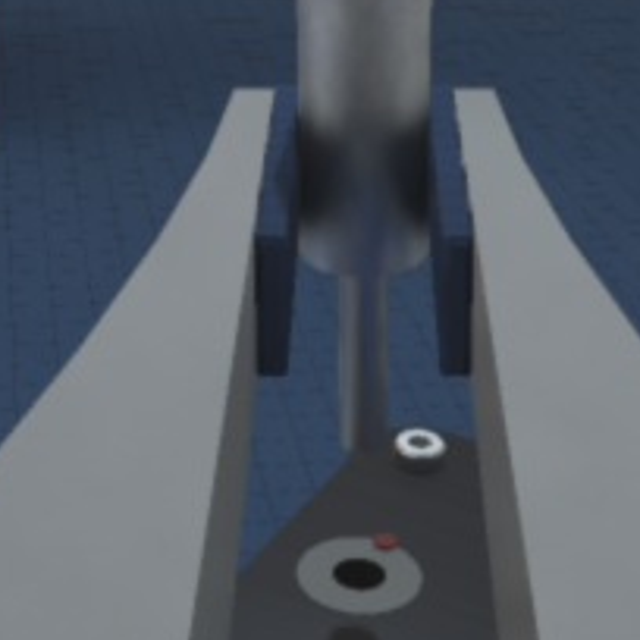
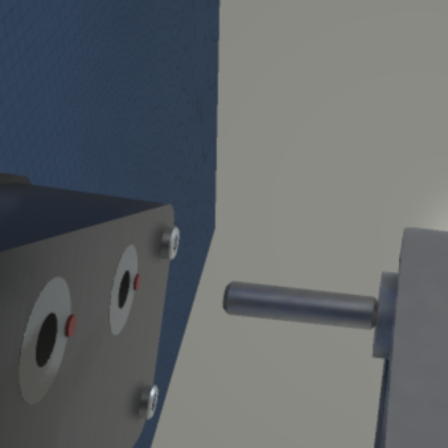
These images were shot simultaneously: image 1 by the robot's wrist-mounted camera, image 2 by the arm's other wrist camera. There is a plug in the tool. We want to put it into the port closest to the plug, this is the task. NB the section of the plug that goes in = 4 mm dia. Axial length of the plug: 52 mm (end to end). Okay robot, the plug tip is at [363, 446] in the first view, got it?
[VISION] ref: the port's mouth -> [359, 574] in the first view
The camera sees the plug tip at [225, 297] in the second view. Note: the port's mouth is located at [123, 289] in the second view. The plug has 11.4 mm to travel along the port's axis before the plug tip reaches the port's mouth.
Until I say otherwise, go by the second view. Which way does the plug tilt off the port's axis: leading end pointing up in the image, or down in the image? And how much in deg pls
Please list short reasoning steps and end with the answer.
Leading end at [225, 297]
10 mm back along its center line: [310, 306]
If it were straight, that would be at [310, 307]
The difference has a component of 1.2 px up in the image
At about 8.46 px/mm, that's 1.2 / 8.46 = 0.1 mm
Its back end leans asin(0.1 / 10) = 1° that way, so its leading end points down in the image
Answer: 1° down
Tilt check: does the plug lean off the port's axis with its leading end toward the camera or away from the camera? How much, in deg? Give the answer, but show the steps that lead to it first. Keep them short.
If it were straight, the plug would be seen about 84° from end-on
It's seen about 80° from end-on
Its back end leans 84 - 80 = 4° toward the camera, so its leading end points away from the camera
Answer: 4° away
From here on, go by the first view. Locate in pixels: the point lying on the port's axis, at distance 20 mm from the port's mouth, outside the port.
[374, 352]
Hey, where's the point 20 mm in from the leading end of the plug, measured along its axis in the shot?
[363, 223]
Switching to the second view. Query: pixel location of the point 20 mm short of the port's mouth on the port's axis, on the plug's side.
[298, 311]
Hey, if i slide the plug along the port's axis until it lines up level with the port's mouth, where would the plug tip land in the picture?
[125, 284]
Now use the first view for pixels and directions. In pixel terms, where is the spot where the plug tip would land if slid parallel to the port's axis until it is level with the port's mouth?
[355, 570]
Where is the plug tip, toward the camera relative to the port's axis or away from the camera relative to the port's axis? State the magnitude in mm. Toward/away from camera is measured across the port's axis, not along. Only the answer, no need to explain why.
0.5 mm away
